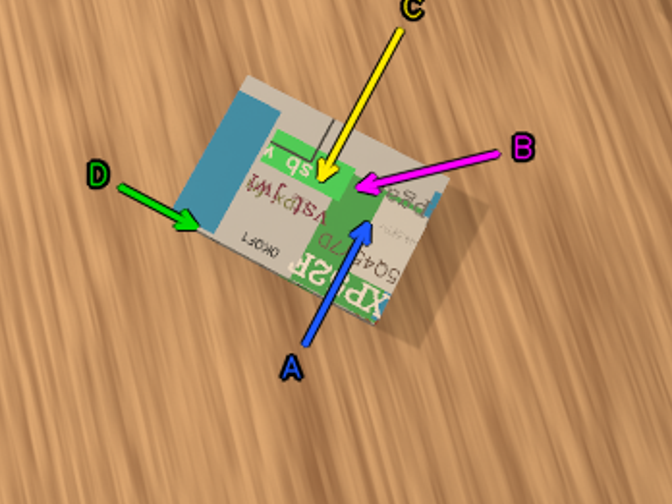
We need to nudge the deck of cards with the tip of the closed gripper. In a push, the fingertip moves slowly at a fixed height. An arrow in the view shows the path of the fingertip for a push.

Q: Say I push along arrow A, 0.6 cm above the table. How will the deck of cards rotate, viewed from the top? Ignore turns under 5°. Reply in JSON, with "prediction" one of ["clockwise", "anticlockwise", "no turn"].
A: {"prediction": "anticlockwise"}
